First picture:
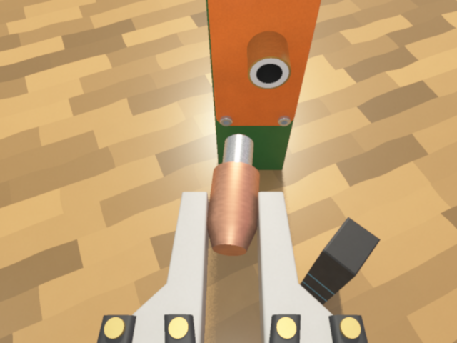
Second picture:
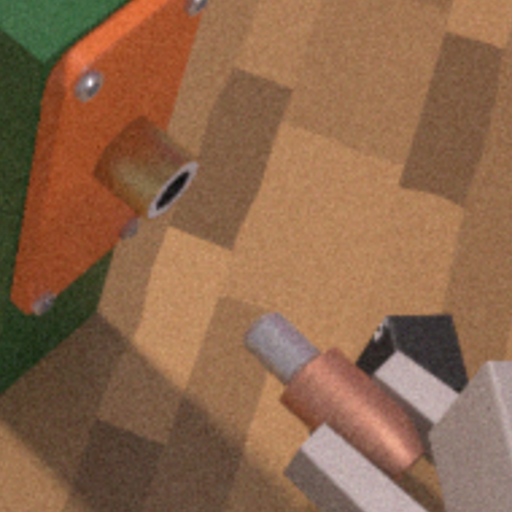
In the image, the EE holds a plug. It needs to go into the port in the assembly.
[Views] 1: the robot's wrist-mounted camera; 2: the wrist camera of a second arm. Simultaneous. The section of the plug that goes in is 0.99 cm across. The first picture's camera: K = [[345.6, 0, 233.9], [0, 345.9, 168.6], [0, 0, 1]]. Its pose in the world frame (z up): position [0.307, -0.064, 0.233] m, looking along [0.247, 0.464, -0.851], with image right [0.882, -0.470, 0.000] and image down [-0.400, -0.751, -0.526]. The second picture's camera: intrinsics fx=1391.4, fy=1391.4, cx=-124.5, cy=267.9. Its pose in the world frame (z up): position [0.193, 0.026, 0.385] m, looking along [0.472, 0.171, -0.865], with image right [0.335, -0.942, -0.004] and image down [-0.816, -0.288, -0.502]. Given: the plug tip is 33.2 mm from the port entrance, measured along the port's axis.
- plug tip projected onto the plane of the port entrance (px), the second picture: (134,221)
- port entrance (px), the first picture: (269,73)
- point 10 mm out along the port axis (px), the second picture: (208,219)
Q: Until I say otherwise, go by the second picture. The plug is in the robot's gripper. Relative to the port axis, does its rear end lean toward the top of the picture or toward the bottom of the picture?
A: down
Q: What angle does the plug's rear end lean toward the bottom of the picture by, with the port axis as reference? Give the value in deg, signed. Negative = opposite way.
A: 4
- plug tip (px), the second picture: (256,324)
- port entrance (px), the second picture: (172,190)
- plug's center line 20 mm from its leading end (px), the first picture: (234,190)
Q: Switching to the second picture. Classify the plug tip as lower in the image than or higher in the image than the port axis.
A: lower
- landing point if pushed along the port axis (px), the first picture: (238,72)
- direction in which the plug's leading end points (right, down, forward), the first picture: [0.08, -0.85, 0.53]
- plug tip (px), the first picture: (239,140)
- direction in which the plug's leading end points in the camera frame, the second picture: [-0.61, -0.68, 0.40]
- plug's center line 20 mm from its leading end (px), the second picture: (330,395)
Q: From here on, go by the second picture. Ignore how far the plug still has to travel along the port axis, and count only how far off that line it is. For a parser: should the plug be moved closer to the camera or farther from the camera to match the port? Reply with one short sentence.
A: It should be moved farther from the camera.
